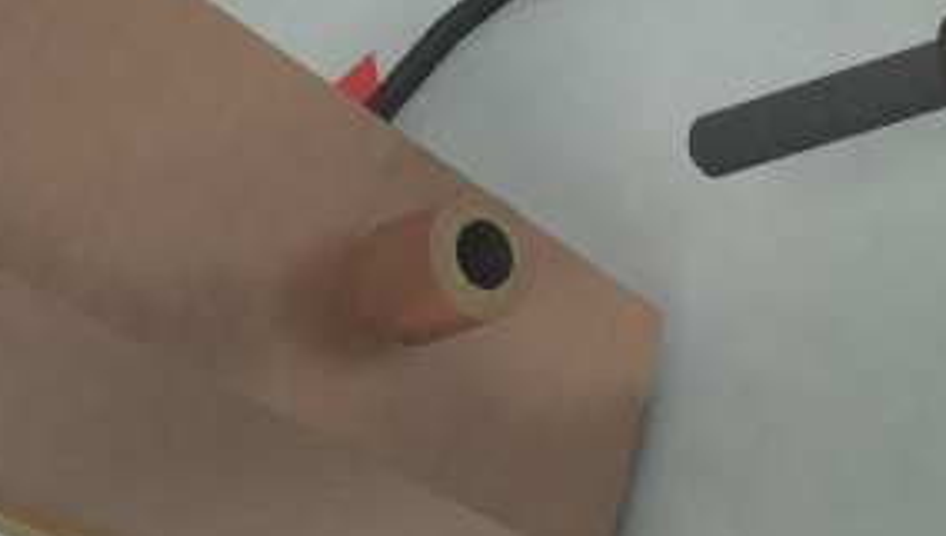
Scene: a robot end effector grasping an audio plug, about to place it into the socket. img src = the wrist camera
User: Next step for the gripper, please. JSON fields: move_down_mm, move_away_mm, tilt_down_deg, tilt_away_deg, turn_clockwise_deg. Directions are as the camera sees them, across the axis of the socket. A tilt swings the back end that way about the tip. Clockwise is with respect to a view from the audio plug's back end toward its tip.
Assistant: {"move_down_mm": 2.3, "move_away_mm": -7.8, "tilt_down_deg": -2, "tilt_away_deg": -2, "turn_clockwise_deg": 0}
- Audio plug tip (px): (702, 149)
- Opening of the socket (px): (484, 254)
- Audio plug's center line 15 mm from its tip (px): (829, 109)
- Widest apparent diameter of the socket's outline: 71 px
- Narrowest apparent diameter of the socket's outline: 55 px
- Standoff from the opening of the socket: 23 mm
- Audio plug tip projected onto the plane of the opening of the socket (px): (531, 212)
